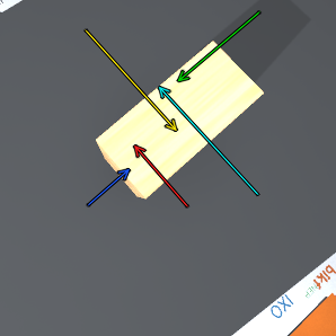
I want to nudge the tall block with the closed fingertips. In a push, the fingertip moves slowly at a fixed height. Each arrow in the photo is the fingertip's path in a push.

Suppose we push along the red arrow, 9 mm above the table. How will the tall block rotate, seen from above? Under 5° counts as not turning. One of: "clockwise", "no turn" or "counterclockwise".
clockwise
